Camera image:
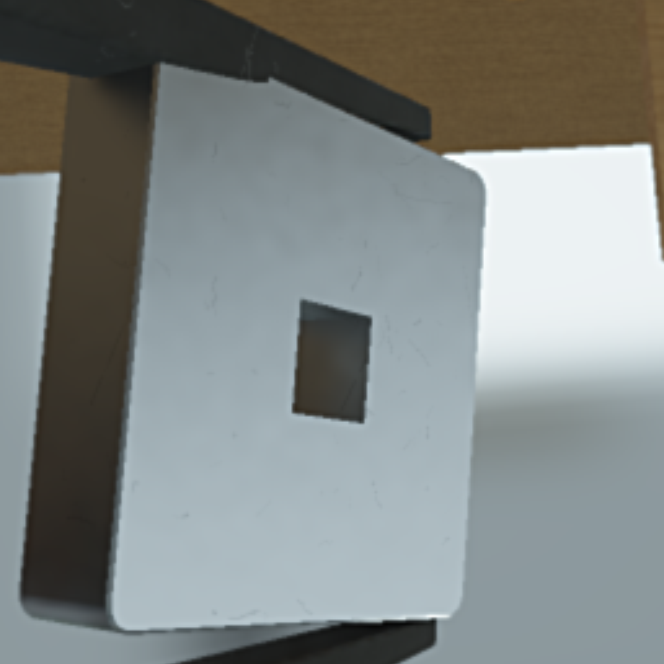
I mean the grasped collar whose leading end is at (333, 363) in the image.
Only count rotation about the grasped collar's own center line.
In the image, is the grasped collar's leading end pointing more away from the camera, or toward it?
toward
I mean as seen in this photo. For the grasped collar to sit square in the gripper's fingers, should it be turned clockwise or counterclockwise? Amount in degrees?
counterclockwise, 7 degrees
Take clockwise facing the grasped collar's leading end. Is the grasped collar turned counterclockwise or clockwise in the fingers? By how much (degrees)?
clockwise, 7 degrees
